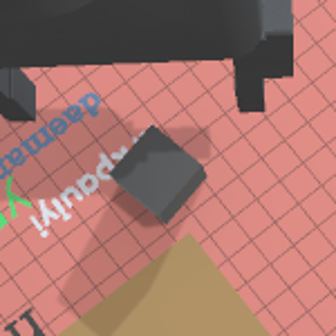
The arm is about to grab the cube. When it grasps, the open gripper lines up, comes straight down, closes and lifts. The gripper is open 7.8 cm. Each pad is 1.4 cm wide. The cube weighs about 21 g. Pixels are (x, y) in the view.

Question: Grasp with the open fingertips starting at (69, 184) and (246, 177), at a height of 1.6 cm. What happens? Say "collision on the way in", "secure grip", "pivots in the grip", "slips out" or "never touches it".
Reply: secure grip
